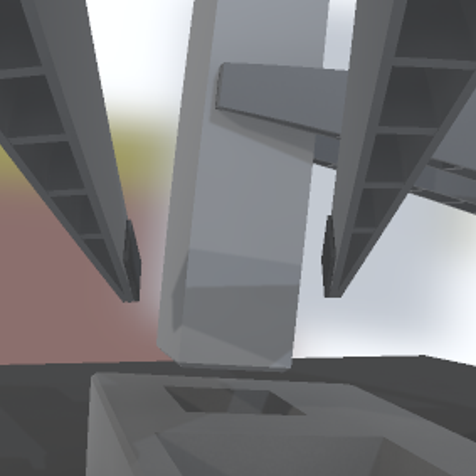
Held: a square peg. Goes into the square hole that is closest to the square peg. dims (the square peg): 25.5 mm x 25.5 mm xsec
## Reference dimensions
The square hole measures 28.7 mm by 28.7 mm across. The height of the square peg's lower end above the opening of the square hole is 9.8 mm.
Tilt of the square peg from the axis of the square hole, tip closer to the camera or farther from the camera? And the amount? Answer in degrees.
0 degrees

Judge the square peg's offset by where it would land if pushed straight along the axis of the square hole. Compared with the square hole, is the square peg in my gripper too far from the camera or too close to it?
It's too close to the camera.

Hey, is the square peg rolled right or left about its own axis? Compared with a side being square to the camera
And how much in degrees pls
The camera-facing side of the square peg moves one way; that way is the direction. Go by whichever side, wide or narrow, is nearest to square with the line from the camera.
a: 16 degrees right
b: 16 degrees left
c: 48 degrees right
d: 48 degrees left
a

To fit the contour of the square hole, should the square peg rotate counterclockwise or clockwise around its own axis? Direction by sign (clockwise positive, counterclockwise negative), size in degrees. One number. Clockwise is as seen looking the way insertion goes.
1

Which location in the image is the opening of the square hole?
(231, 400)

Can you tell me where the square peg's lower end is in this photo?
(219, 361)

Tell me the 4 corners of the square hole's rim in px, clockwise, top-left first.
(162, 385), (269, 390), (308, 415), (185, 411)

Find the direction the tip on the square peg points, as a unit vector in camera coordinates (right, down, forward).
[-0.10, 0.99, 0.14]

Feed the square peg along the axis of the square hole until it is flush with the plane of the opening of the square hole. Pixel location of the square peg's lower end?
(215, 402)
